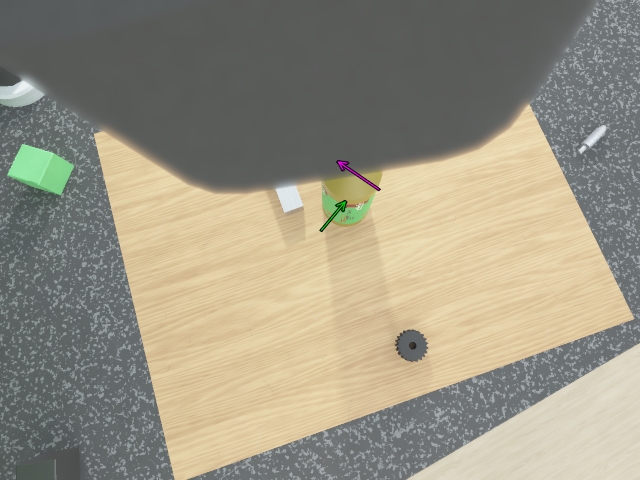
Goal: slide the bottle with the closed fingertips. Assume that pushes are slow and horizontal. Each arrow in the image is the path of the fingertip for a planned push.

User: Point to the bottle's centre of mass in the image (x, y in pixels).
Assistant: (349, 186)

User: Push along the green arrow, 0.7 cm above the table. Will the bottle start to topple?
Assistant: No
